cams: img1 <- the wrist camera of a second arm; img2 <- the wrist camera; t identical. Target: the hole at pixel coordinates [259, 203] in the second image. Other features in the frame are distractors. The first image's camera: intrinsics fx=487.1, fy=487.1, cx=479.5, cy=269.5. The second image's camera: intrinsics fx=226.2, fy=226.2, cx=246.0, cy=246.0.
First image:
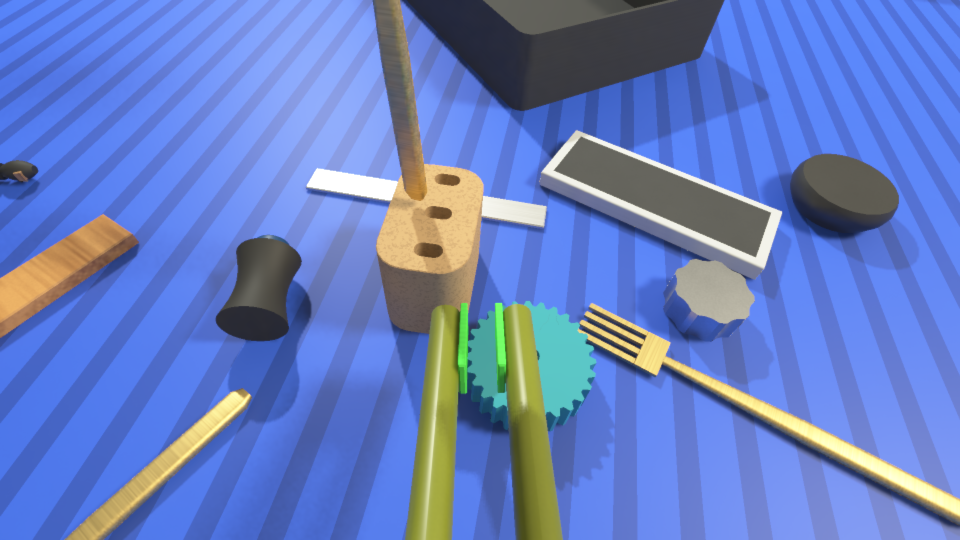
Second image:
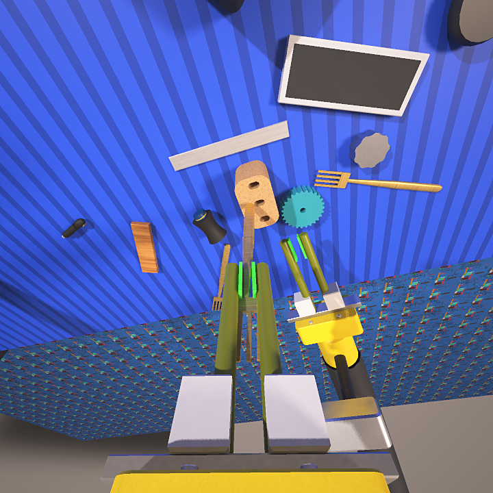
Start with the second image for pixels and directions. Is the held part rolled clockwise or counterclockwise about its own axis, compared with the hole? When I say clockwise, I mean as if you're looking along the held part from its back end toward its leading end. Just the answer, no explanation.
Clockwise
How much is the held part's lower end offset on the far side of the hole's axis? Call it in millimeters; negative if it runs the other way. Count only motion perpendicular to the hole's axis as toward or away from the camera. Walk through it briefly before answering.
The second image: leading end at (250, 204), hole at (259, 203)
The first image: leading end at (417, 197), hole at (438, 212)
Let g be the gap along the axis, d the offset away from the second image's camera, and s the offset to the right in the second image
s ≈ -9.8 mm
In the second image it looks -0.1 mm out along the axis: 0.47 g + 0.88 d + 0.04 s = -0.1
In the first image it looks 6.2 mm out along the axis: 0.7 g - 0.66 d - 0.28 s = 6.2
Solving: g = 3.5 mm, d = -1.5 mm
Final answer: -1.5
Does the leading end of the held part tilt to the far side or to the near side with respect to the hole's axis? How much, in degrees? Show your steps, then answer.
Leading end at (250, 204)
50 mm back along its center line: (248, 233)
If it were straight, that would be at (252, 232)
The difference has a component of 0.8 px to the far side
At about 0.97 px/mm, that's 0.8 / 0.97 = 0.8 mm
Its back end leans asin(0.8 / 50) = 1° that way, so its leading end points to the near side
Final answer: Near side, 1°
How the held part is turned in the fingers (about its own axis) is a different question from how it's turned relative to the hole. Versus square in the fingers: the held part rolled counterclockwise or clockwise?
Counterclockwise
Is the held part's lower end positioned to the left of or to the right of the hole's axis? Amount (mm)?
Left, 9.8 mm
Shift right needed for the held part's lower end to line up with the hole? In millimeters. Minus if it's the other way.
9.8
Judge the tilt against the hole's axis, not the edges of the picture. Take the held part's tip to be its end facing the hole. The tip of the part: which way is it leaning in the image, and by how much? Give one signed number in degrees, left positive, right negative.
-3°
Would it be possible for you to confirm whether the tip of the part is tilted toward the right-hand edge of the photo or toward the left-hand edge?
It is tilted toward the right-hand edge.
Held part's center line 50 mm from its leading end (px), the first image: (399, 84)
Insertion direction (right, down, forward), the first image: [-0.05, 0.61, 0.79]
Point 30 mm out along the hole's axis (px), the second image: (261, 218)
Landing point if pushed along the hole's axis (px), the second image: (249, 202)
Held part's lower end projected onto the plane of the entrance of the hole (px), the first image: (417, 203)
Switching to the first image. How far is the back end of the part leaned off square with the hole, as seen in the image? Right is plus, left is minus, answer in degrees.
-3°
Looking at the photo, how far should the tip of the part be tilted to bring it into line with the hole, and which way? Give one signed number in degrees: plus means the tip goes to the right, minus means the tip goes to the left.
-3°
